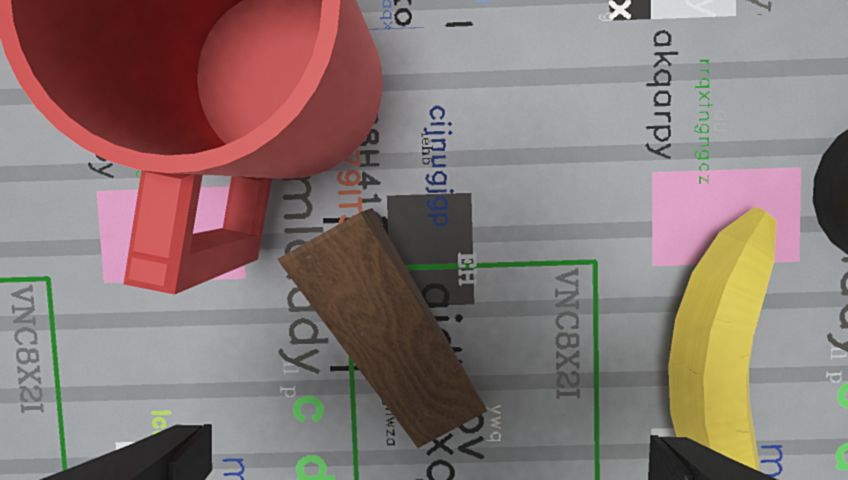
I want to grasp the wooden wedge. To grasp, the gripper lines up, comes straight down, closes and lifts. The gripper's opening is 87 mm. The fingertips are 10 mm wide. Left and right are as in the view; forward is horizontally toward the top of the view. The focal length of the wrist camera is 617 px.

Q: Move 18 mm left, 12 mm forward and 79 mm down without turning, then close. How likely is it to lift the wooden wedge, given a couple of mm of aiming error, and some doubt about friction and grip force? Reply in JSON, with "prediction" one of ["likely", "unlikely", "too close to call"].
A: {"prediction": "unlikely"}

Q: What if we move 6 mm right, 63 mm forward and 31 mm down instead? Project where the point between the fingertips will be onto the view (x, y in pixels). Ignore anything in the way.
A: [456, 143]

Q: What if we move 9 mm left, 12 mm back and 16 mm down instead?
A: [390, 471]
